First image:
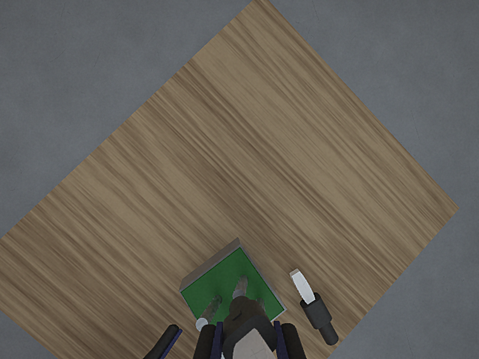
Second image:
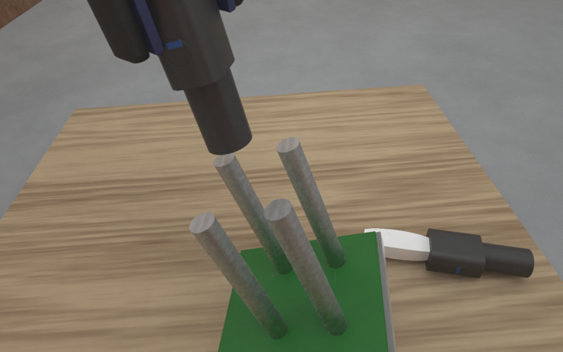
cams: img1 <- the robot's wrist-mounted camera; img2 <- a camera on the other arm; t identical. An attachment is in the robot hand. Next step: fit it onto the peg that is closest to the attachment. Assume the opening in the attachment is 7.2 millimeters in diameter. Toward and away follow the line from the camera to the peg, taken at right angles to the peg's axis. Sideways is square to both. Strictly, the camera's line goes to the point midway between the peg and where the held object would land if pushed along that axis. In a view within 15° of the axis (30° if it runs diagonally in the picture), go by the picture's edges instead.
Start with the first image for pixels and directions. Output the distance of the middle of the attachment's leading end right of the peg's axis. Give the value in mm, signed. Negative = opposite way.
2
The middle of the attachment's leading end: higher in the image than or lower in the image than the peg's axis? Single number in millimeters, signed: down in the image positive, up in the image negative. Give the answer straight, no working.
5
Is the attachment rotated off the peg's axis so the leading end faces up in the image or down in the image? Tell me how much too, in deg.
0°
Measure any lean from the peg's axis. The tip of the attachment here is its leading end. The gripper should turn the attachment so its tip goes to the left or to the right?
So the tip goes to the right.
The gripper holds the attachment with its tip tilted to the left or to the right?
The tip is tilted to the left.
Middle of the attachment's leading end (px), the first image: [241, 309]
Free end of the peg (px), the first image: [238, 296]
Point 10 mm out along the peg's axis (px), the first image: [237, 300]
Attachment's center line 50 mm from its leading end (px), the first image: [252, 352]
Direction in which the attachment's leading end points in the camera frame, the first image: [-0.07, 0.23, 0.97]
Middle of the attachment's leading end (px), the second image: [230, 143]
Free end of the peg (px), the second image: [223, 159]
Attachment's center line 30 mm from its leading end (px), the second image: [191, 37]
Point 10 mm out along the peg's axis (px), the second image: [208, 132]
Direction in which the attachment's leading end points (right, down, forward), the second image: [0.24, 0.81, 0.54]
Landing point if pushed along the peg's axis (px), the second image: [238, 158]
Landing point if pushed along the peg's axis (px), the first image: [242, 306]
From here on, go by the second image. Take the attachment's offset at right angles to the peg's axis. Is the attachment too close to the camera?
Yes.
